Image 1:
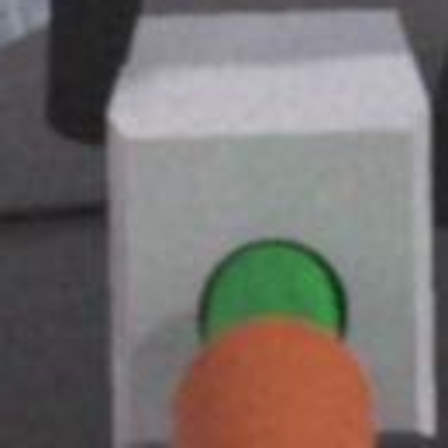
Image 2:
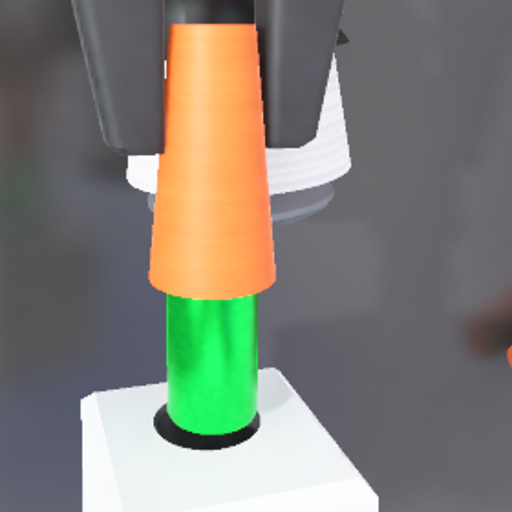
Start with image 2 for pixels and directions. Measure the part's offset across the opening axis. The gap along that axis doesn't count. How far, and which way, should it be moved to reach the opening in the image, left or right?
0.7 mm left

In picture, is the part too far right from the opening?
Yes

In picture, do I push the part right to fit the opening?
No

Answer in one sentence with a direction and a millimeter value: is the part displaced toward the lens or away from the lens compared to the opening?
It is displaced 1.8 mm toward the lens.

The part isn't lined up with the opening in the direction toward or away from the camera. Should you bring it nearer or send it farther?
Farther

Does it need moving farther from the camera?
Yes.
